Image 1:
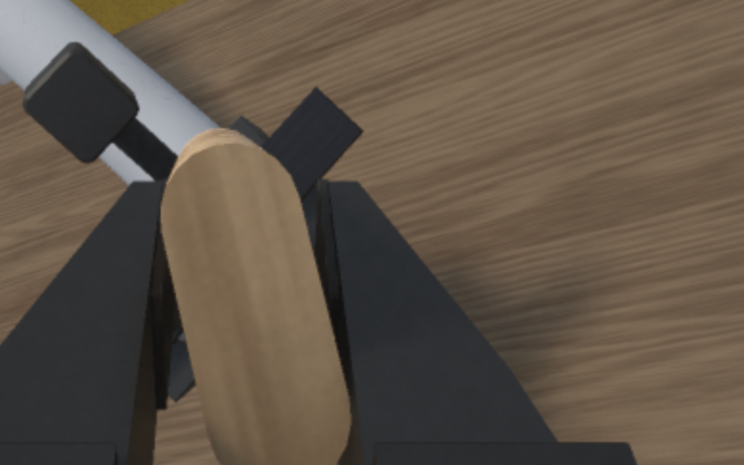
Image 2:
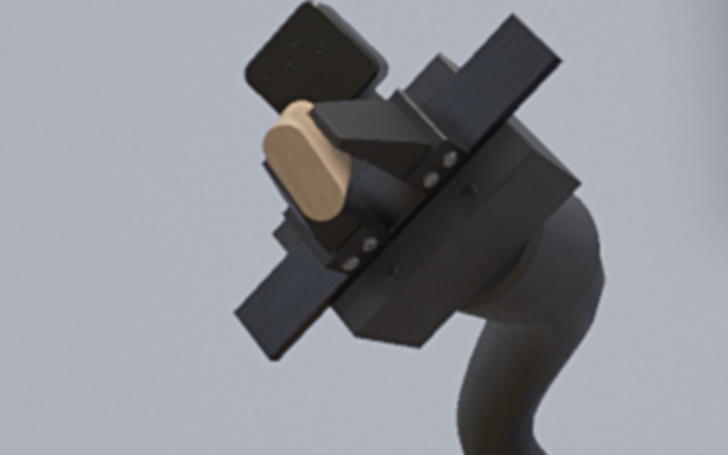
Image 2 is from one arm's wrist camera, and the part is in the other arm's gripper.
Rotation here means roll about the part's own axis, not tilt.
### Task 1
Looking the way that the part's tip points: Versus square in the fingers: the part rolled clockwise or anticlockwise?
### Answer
Anticlockwise
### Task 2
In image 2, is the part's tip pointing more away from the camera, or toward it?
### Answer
Toward
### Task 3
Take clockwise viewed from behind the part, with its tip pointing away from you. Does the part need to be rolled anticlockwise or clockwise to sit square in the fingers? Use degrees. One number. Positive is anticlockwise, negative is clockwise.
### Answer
-14
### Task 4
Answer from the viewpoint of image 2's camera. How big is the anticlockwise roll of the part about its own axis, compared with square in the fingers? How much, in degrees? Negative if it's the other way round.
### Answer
-14
